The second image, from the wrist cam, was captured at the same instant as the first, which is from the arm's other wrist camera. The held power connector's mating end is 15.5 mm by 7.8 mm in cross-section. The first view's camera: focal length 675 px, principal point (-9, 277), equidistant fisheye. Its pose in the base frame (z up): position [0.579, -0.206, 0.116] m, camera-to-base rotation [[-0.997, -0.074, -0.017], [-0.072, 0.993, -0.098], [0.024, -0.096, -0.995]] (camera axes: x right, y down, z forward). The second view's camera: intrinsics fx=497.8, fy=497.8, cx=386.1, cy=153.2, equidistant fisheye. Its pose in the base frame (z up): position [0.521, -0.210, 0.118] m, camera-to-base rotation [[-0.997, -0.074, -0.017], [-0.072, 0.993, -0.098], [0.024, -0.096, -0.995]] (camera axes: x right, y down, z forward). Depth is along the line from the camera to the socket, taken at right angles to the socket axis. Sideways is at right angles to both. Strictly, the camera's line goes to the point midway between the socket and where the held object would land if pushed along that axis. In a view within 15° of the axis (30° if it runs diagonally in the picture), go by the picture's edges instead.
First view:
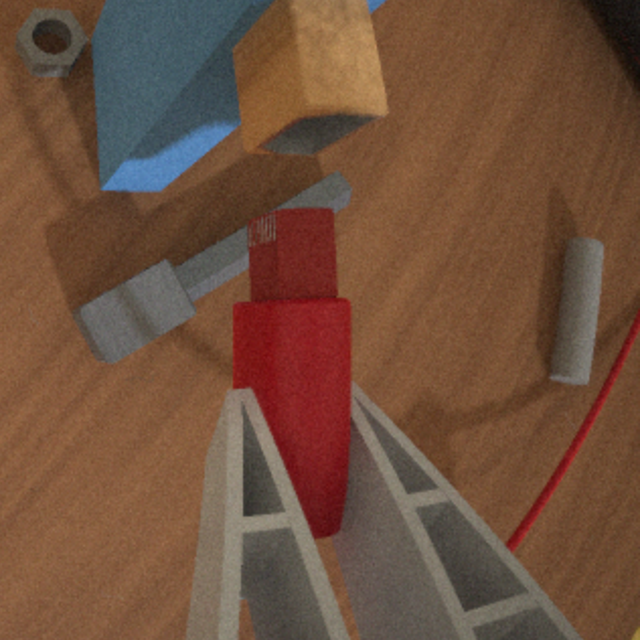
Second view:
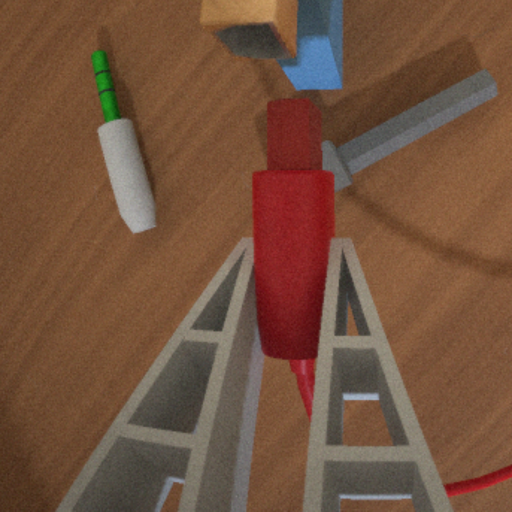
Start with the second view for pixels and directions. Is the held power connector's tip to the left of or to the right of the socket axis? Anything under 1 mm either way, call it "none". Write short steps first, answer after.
Tip at (295, 105), socket at (252, 43)
Gap along the axis ≈ 6.4 mm
Pushed straight in, it lands at (295, 71)
Its miss has a component of 44.2 px to the right
Scale that way ≈ 5.87 px/mm
Offset = 44.2 / 5.87 = 7.5 mm
=> right

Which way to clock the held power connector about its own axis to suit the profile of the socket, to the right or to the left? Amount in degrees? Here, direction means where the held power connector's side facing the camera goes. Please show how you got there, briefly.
Across its tip, its midline runs from (274, 106) to (316, 104)
Matched to the socket, that would run from (274, 105) to (316, 104)
So it's rolled about 2° to the left
=> right, 2 degrees

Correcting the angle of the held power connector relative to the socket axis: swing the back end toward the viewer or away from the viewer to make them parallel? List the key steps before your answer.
If it were straight, the held power connector would be seen about 79° from end-on
It's seen about 81° from end-on
Its back end leans 81 - 79 = 2° away from the viewer, so its tip points toward the viewer
=> toward

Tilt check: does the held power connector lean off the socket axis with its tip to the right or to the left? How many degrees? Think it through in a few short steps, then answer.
Tip at (295, 105)
30 mm back along its center line: (297, 269)
If it were straight, that would be at (296, 270)
The difference has a component of 1.6 px to the right
At about 5.48 px/mm, that's 1.6 / 5.48 = 0.3 mm
Its back end leans asin(0.3 / 30) = 1° that way, so its tip points to the left
=> left, 1 degree

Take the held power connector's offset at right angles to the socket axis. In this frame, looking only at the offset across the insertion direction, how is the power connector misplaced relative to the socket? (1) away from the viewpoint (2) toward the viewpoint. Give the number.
1

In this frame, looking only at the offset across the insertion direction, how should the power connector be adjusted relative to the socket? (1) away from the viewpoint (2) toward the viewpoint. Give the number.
2
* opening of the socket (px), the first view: (312, 135)
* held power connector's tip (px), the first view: (284, 215)
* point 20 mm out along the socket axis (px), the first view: (326, 303)
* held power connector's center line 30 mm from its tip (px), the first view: (289, 425)
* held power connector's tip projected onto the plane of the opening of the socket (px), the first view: (281, 171)
